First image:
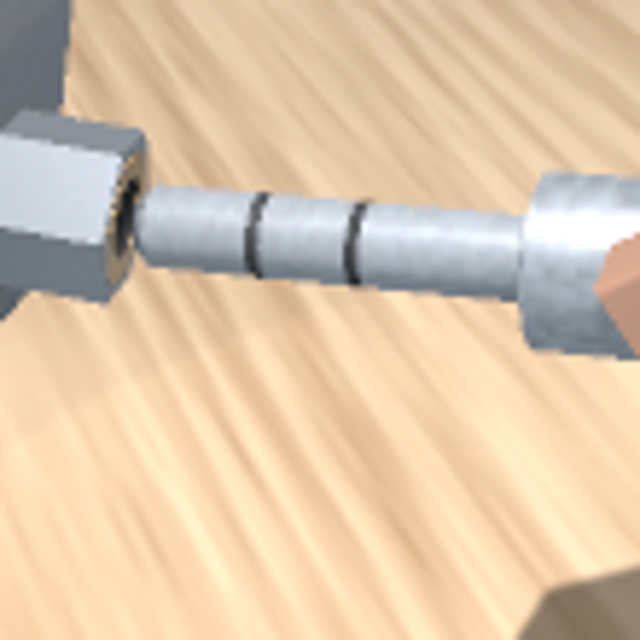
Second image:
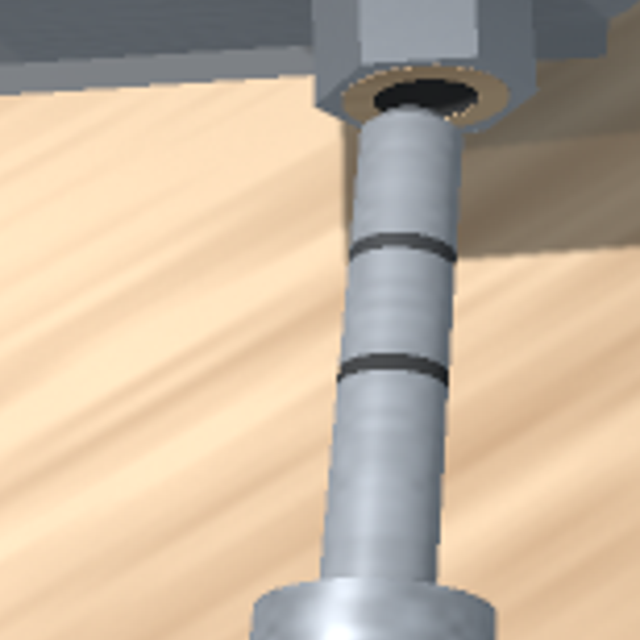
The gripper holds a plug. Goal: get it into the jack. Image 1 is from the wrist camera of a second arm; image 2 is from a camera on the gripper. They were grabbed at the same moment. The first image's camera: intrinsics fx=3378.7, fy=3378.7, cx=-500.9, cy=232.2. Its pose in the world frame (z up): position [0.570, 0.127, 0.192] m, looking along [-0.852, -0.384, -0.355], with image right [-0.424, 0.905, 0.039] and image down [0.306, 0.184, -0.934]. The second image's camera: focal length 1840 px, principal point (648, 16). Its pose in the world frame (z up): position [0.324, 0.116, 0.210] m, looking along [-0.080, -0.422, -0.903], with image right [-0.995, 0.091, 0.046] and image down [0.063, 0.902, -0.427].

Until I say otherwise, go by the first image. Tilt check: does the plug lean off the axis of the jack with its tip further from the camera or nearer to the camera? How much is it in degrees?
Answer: further, 8°
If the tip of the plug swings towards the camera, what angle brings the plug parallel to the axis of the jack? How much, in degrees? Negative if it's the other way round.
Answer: 8
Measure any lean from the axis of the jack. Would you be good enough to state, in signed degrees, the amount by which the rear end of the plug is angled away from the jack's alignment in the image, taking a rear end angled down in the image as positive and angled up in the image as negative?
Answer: -5°
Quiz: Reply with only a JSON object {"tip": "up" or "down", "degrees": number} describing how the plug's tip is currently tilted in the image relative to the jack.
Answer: {"tip": "down", "degrees": 5}
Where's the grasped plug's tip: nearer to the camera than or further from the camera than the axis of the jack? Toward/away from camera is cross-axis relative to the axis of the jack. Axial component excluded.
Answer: nearer
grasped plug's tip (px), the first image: (143, 224)
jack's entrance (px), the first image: (126, 217)
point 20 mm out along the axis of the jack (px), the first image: (388, 266)
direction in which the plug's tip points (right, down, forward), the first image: [-0.86, -0.09, 0.51]
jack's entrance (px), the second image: (426, 99)
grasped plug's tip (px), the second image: (412, 124)
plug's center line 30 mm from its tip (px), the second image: (376, 612)
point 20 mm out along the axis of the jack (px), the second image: (440, 415)
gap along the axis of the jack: 1.6 mm
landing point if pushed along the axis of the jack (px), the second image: (411, 100)
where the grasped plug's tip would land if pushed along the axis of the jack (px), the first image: (122, 220)
